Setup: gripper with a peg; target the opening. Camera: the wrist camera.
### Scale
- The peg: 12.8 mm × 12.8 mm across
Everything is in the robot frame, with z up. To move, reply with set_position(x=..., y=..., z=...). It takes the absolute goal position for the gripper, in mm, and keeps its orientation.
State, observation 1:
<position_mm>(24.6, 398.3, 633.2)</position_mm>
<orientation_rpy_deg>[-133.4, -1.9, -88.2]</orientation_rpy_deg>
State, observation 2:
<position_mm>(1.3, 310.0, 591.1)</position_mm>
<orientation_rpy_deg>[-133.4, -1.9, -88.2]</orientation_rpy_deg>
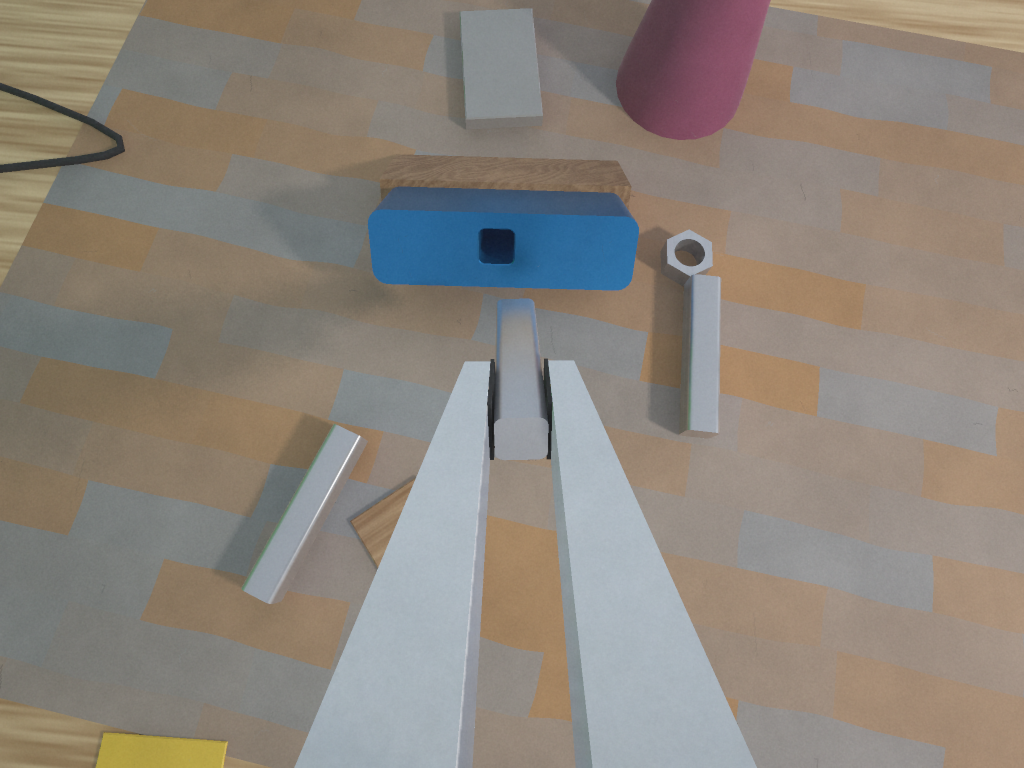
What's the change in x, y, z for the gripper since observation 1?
(-23.3, -88.3, -42.1)
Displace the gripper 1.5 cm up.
set_position(x=1.3, y=310.0, z=606.1)
